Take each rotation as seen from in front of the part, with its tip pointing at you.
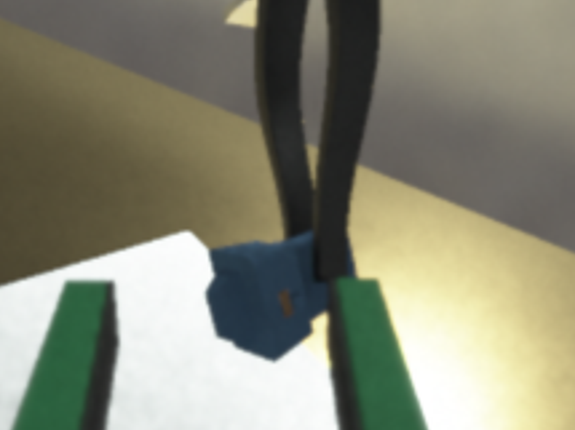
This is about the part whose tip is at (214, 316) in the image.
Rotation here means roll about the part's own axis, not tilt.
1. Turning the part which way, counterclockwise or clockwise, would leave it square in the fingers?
Counterclockwise

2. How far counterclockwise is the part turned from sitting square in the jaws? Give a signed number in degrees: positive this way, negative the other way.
-14
